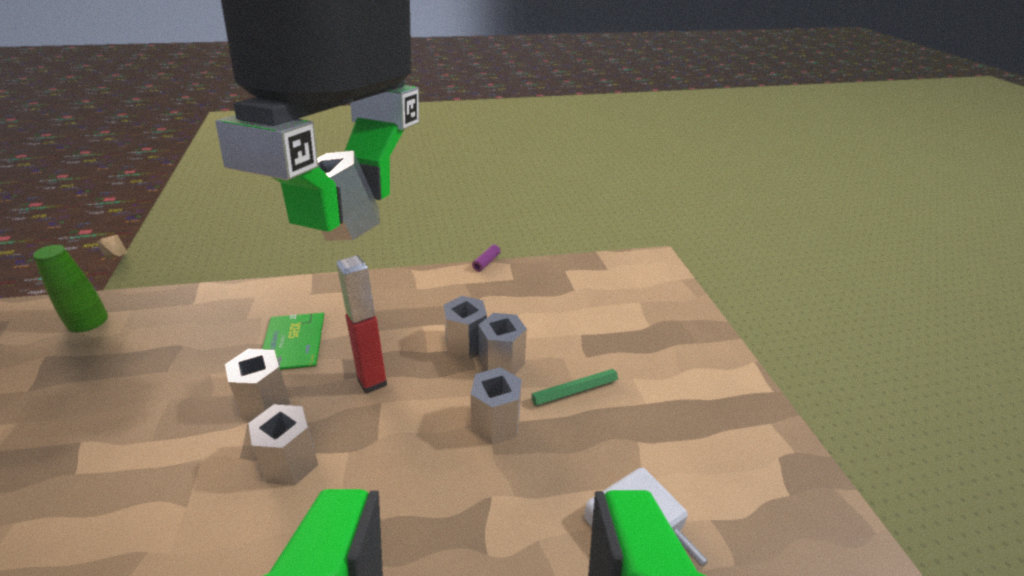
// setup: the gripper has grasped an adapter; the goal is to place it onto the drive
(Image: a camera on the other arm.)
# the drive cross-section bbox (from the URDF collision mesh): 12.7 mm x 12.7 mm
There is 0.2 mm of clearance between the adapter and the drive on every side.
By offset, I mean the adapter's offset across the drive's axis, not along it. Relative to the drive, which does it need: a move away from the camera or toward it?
away

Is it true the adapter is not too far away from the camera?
Yes

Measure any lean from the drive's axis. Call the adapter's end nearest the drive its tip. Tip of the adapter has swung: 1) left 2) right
2

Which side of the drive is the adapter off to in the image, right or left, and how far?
Right, 3.9 mm

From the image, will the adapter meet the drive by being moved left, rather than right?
Yes

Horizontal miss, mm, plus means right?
3.9 mm
